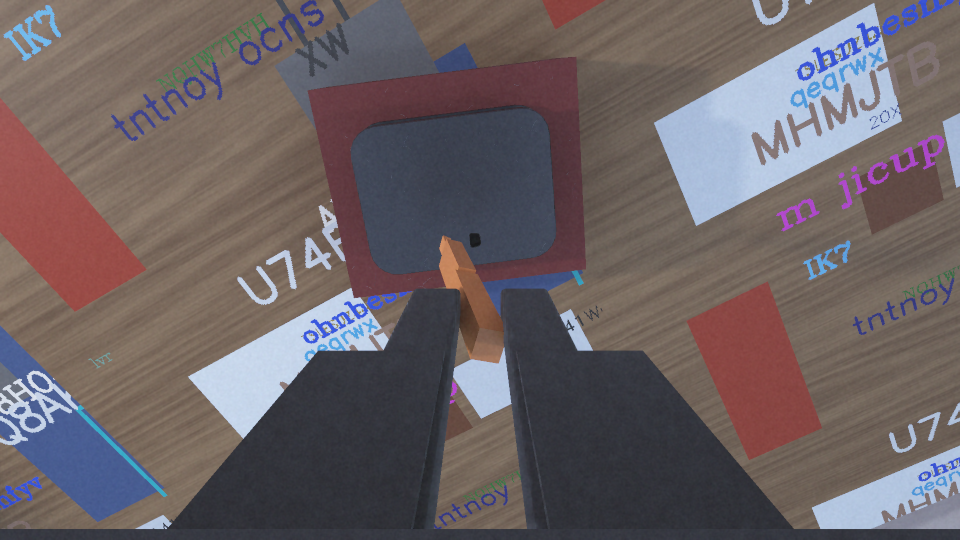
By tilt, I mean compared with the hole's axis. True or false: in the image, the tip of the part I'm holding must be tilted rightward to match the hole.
True

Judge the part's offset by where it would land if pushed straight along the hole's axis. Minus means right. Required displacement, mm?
-12.8 mm

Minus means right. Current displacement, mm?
12.8 mm

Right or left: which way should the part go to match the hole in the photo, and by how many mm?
Right, 12.8 mm

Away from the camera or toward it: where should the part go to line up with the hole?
Away from it

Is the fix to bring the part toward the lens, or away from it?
Away from the lens, 8.0 mm.

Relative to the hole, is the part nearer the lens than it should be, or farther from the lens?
Nearer

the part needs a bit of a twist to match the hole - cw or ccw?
ccw

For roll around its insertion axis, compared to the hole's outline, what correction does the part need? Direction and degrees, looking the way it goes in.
Counterclockwise 23°

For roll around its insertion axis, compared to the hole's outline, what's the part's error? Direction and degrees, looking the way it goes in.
Clockwise 23°
